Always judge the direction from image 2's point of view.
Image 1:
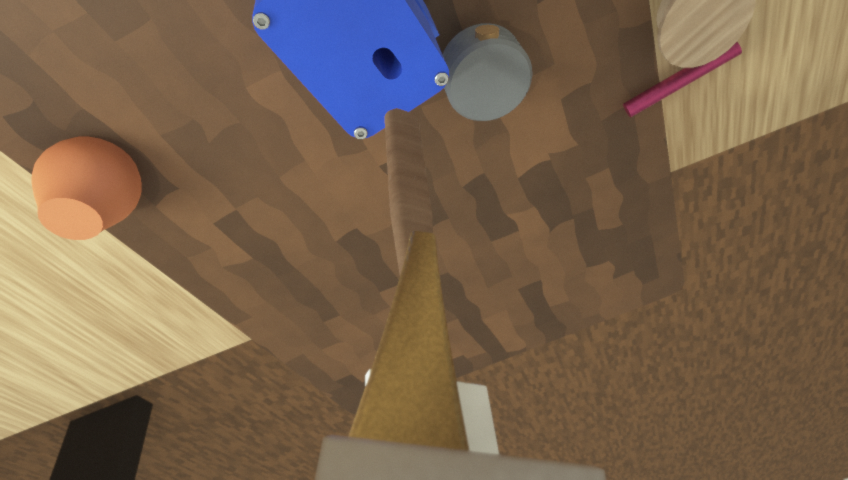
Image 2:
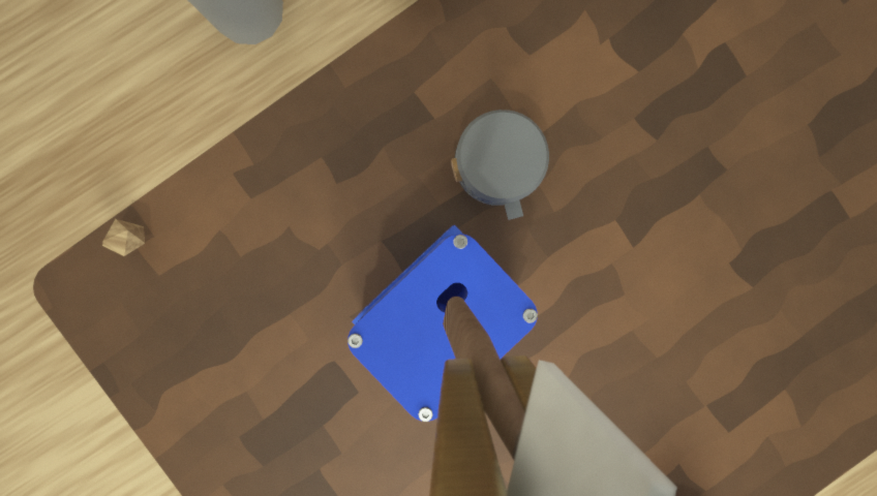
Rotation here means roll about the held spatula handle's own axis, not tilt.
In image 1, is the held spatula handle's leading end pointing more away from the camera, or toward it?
away
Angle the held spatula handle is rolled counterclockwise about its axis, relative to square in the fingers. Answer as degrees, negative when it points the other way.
-15.3
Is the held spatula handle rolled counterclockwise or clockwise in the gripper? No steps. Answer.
clockwise
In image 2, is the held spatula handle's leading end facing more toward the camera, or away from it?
away
